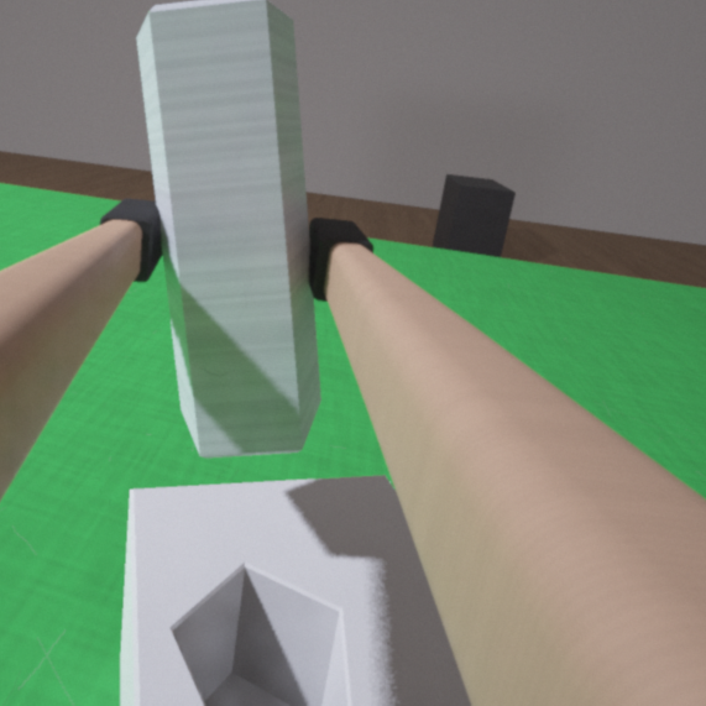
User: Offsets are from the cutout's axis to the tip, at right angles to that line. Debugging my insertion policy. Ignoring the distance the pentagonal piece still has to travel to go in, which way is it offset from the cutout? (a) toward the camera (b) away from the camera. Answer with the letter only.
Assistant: b
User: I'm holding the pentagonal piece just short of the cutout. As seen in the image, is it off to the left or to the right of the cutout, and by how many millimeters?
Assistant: To the left, 8 mm
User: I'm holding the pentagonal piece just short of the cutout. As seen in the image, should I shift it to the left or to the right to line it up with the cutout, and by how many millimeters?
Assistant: To the right, 8 mm
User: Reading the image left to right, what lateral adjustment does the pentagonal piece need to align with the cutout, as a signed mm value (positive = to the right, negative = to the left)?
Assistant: +8 mm
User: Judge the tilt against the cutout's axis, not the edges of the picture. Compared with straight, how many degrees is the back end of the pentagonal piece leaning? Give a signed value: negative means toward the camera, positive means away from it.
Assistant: +3°
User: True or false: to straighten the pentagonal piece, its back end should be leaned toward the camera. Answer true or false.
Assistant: true
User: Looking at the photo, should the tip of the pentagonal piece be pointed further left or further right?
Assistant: It should be pointed further left.
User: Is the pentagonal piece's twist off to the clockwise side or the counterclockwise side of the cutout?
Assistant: clockwise
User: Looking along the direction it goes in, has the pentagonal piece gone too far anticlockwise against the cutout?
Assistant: No
